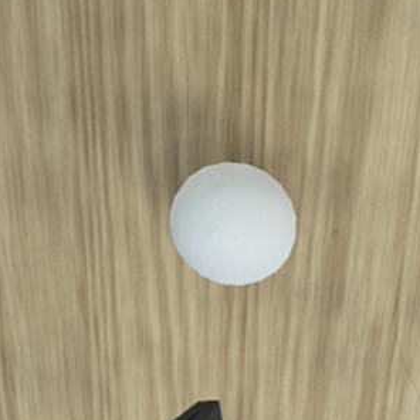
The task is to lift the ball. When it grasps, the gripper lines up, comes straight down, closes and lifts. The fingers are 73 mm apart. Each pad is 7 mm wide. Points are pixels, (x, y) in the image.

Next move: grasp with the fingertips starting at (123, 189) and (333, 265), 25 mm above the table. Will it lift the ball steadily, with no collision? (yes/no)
yes
